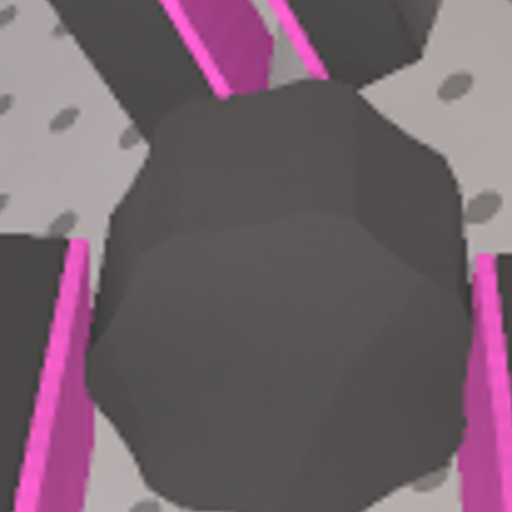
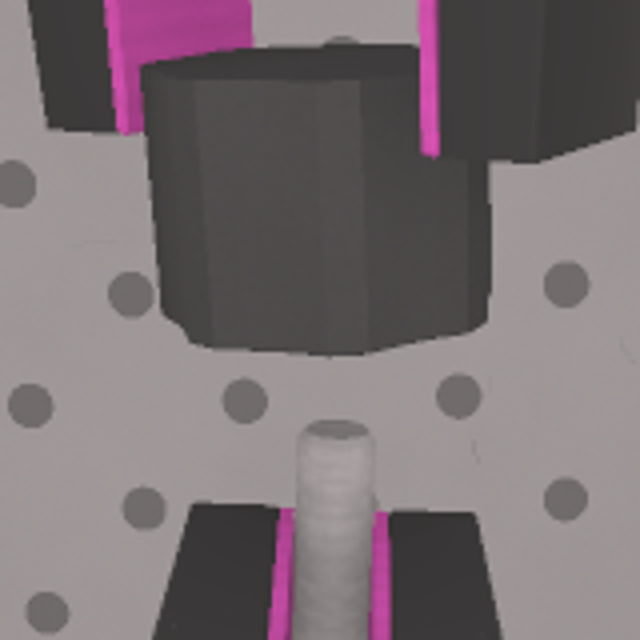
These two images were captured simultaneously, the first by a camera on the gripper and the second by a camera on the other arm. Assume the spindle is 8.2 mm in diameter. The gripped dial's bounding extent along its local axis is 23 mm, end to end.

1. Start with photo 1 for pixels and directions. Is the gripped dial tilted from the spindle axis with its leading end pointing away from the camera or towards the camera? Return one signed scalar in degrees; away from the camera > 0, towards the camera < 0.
3.5
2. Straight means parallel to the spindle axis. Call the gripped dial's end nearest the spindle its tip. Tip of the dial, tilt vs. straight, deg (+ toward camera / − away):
-3.5°
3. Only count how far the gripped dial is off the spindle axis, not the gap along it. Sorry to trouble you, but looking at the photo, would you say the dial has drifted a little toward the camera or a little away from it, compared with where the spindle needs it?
toward
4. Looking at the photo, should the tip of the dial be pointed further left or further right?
It should be pointed further right.
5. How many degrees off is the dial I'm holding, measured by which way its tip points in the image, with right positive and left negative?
-2.8°
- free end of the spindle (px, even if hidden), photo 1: (295, 175)
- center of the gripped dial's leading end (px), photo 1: (289, 234)
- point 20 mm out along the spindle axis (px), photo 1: (279, 295)
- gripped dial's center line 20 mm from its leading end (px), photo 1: (285, 356)
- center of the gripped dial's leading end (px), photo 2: (330, 311)
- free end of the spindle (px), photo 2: (337, 429)
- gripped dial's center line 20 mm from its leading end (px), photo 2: (320, 100)
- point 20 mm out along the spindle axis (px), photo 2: (343, 232)
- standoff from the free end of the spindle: 12.4 mm
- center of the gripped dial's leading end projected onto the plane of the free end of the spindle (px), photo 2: (326, 432)
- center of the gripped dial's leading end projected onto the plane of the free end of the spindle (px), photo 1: (298, 162)
